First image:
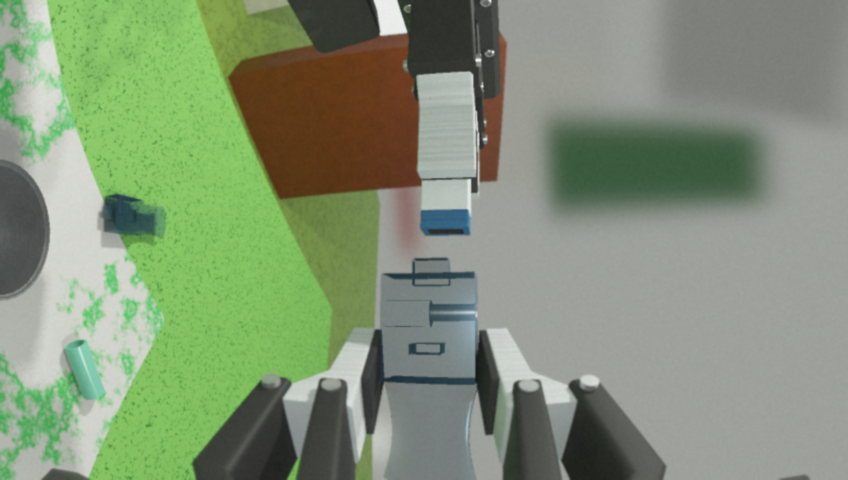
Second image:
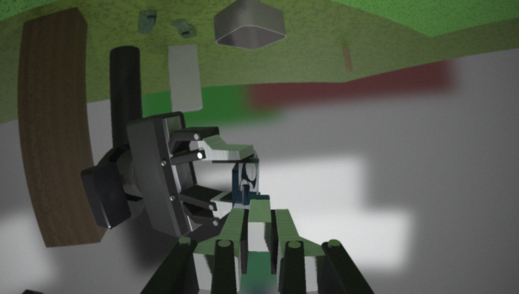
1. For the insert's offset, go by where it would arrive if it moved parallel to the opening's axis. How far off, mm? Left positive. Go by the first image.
4.5 mm
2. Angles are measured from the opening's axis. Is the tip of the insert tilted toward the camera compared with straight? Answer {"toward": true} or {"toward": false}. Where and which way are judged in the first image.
{"toward": true}
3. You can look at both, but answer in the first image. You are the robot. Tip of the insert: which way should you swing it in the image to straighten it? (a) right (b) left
a
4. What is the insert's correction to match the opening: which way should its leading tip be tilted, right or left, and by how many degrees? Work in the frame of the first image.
Right, 2 degrees
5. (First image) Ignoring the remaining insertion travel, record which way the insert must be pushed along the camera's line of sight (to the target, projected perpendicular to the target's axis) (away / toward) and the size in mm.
Away, 10.1 mm
